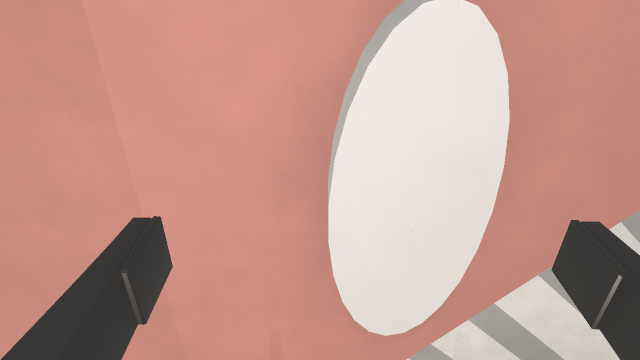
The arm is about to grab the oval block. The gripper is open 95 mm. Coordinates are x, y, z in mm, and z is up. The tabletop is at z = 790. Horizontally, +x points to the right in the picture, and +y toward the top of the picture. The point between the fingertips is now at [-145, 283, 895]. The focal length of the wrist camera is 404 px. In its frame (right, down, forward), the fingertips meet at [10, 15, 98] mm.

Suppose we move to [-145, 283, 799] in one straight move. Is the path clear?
No

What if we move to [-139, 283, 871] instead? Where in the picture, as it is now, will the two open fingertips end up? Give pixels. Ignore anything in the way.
[215, 188] and [538, 191]
